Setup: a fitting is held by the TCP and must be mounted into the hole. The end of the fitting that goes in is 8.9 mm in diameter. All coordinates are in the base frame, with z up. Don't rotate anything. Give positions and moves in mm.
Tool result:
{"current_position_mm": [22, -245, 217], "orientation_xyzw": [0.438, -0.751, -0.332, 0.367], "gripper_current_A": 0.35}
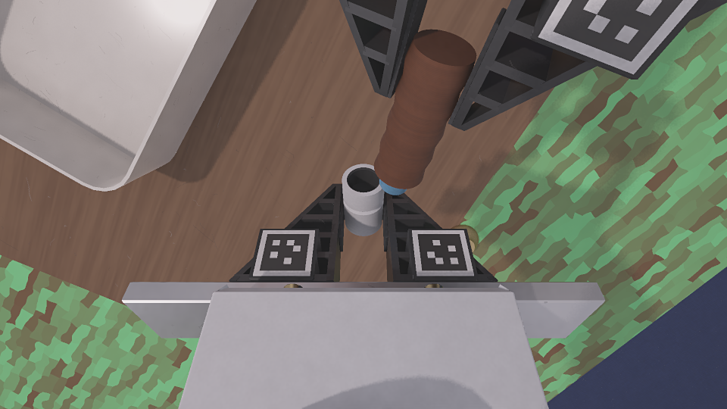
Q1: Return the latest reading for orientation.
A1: [0.438, -0.751, -0.332, 0.367]
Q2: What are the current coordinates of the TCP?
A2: [22, -245, 217]
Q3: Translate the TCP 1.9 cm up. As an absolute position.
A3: [22, -245, 236]
